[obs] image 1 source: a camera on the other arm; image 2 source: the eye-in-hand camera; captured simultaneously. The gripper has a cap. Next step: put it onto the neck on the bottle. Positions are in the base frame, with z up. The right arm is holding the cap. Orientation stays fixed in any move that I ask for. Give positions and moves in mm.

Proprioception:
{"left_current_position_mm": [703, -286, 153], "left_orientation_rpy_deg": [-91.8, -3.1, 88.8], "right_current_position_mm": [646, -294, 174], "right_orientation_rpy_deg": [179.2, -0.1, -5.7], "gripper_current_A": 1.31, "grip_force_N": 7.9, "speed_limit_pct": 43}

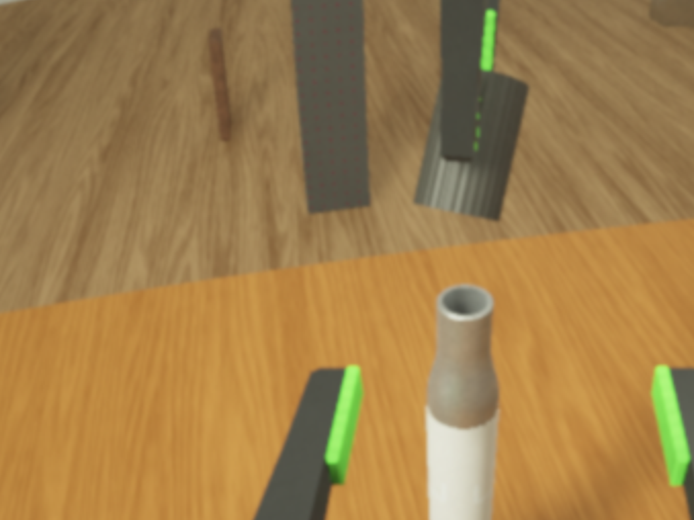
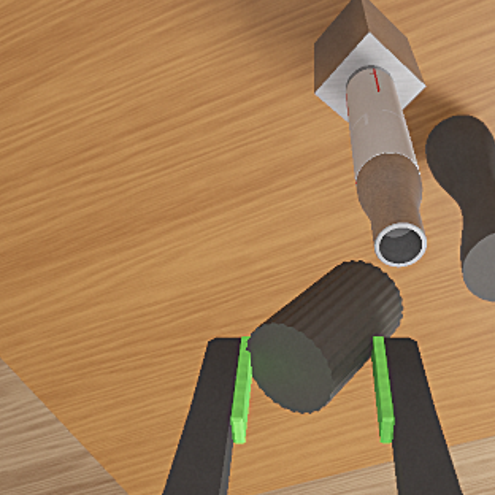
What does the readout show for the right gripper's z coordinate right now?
174
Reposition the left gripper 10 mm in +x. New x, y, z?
[713, -286, 153]
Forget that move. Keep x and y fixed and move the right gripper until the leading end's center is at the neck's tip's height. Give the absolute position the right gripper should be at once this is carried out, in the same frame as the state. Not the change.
[646, -294, 158]
